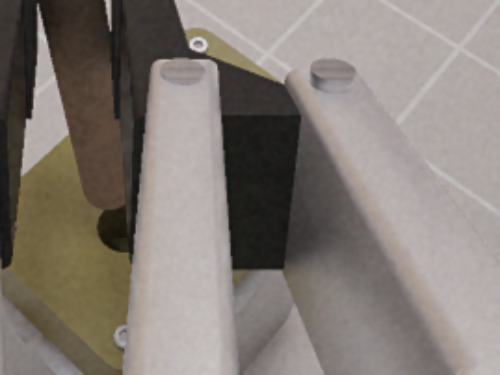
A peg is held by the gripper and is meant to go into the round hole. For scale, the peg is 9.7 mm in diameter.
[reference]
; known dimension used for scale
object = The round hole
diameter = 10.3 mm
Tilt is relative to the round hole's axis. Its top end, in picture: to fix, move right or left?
right
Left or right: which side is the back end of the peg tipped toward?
Left
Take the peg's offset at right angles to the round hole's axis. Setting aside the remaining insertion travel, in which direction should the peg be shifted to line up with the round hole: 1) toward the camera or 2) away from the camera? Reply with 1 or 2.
1
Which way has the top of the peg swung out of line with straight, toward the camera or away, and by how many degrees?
Away from the camera, 4°
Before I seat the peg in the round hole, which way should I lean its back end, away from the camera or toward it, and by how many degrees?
Toward the camera, by 4 degrees.
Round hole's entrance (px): (123, 227)
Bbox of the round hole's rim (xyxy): [97, 203, 149, 252]
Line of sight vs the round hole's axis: 25°
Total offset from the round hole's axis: 3 mm
